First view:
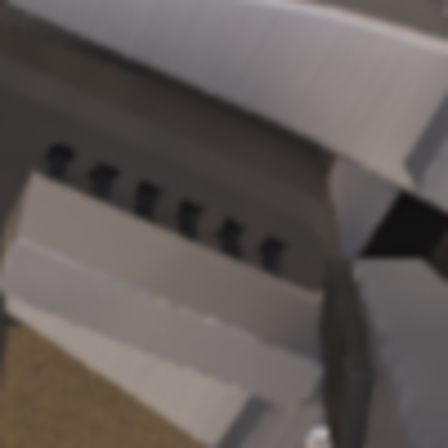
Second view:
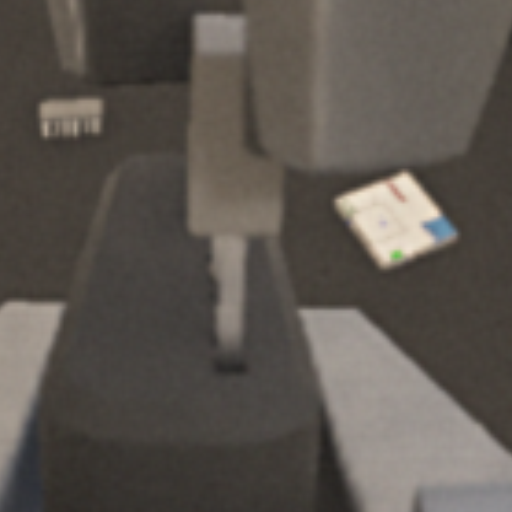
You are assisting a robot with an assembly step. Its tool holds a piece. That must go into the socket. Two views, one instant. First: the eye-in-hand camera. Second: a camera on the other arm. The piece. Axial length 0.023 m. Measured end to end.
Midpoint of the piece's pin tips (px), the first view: (166, 205)
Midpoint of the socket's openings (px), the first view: (168, 204)
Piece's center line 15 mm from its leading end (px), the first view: (164, 281)
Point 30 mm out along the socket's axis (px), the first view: (163, 373)
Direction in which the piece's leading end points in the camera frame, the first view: [0.01, -0.40, 0.92]
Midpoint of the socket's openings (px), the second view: (225, 305)
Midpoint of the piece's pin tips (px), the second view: (223, 303)
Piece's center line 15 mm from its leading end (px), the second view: (228, 132)
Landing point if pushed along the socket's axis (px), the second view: (223, 304)
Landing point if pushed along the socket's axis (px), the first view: (166, 204)
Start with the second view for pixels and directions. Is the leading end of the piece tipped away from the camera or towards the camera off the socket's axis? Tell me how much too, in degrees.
0.0°
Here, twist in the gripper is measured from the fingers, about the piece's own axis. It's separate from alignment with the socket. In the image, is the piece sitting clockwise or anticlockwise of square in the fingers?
clockwise
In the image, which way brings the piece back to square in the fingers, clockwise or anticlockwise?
anticlockwise
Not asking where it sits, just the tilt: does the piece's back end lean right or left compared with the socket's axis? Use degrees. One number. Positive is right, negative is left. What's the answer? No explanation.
0.0
